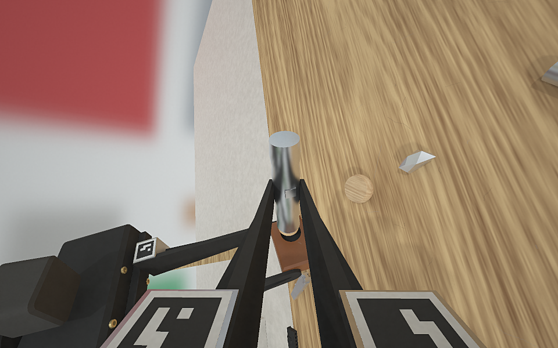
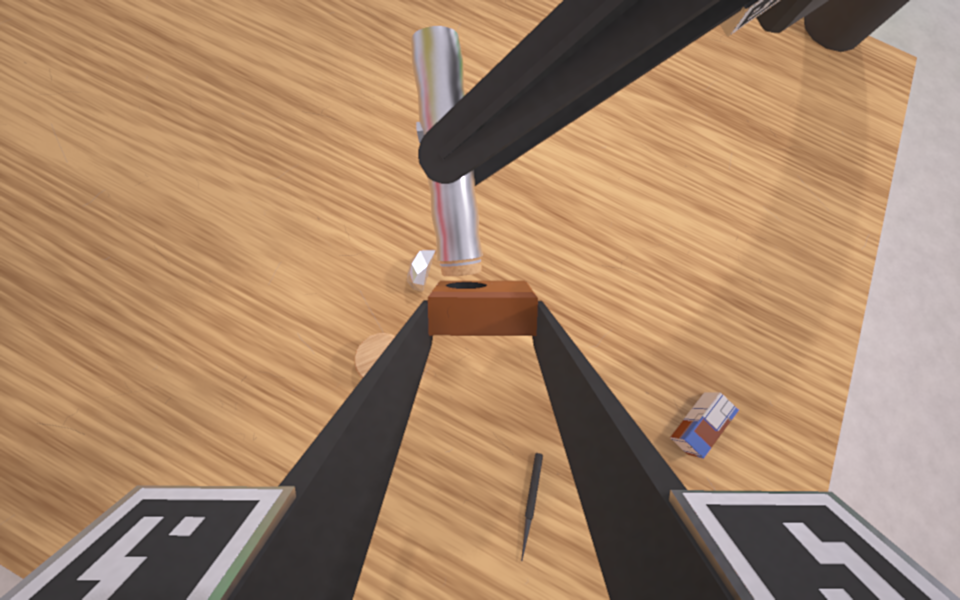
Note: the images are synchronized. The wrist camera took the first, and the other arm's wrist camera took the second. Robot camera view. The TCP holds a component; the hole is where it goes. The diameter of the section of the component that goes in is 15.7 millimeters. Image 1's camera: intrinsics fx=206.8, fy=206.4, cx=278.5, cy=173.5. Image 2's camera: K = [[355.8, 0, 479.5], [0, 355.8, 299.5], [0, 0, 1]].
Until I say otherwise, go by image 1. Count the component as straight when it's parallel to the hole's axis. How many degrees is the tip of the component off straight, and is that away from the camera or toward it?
6.1°, toward the camera

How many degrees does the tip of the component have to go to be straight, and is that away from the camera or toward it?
6.1°, away from the camera

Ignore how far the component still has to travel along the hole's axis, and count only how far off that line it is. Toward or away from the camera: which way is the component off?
Away from the camera

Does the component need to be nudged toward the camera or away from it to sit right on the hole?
Toward it

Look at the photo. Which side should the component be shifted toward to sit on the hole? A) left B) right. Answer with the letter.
B

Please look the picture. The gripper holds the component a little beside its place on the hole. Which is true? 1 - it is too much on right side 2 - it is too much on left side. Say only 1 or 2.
2
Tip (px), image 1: (288, 227)
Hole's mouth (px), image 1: (290, 231)
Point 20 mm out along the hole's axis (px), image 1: (290, 219)
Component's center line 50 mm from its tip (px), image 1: (286, 181)
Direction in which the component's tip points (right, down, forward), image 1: [0.06, 0.75, 0.66]
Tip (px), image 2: (461, 273)
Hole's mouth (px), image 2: (466, 285)
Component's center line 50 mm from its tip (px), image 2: (446, 135)
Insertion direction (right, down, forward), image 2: [0.00, 0.98, 0.22]
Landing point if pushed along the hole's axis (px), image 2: (461, 285)
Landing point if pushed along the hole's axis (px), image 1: (288, 230)
